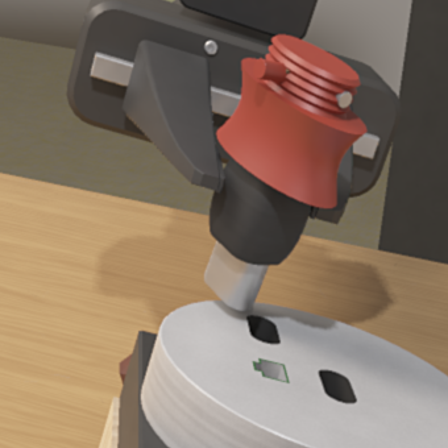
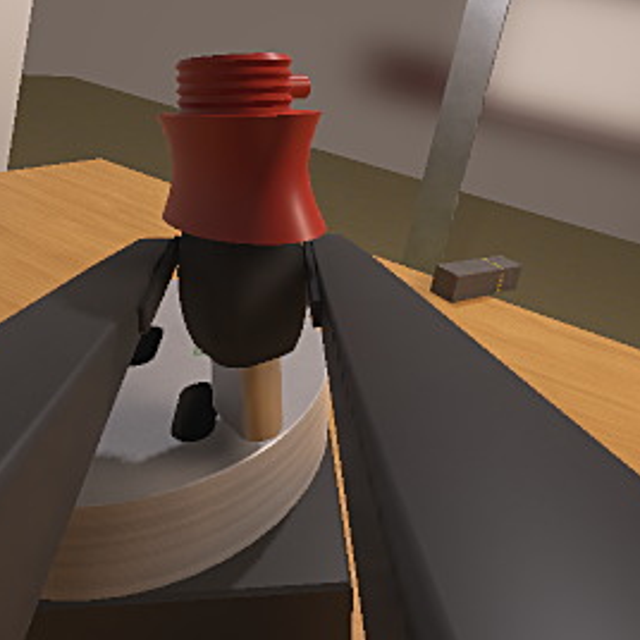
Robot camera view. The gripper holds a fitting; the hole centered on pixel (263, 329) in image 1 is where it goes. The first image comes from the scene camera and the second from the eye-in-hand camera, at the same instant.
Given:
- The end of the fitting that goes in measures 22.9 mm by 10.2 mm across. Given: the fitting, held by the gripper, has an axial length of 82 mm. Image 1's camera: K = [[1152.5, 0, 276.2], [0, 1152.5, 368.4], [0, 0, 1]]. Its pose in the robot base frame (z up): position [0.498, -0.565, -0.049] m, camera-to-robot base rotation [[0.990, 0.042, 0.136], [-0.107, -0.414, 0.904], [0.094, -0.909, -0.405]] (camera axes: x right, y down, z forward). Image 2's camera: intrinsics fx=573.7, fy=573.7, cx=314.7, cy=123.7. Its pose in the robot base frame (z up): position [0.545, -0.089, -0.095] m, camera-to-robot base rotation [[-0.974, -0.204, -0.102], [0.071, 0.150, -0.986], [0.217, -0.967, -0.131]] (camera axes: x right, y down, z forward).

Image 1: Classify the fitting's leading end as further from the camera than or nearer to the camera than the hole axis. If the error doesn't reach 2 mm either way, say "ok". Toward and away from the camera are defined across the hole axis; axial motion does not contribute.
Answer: further
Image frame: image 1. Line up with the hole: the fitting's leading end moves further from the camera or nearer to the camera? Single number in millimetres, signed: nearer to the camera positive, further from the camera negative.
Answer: 8.0
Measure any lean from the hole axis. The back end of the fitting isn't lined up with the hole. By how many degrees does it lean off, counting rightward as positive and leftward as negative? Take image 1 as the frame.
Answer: +3°
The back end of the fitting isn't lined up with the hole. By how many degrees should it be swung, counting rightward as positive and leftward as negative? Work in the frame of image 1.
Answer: -3°
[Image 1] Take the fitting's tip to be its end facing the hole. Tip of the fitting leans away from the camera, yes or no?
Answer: Yes
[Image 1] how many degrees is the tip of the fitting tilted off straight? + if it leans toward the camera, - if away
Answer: -5°
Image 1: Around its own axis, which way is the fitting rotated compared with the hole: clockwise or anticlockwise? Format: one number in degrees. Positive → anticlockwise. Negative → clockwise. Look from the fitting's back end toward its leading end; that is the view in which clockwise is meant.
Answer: 31
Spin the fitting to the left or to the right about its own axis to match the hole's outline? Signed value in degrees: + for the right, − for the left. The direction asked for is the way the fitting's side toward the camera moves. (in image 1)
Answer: -31
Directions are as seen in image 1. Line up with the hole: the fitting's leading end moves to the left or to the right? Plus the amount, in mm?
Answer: right, 14.8 mm
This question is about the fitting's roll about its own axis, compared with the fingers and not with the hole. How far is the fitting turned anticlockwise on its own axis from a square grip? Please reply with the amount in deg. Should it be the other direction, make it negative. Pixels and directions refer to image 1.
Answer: 30
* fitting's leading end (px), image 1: (227, 293)
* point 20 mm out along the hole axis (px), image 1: (282, 273)
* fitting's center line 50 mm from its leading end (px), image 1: (279, 155)
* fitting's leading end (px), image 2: (246, 416)
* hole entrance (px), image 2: (196, 409)
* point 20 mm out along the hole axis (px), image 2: (194, 334)
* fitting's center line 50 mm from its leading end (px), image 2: (237, 201)
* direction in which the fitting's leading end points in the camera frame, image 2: [0.04, 1.00, 0.05]
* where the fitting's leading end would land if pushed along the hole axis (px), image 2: (247, 437)
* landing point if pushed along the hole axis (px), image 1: (222, 307)
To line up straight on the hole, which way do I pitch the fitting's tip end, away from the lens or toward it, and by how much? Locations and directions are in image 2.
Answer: Away from the lens, 6°
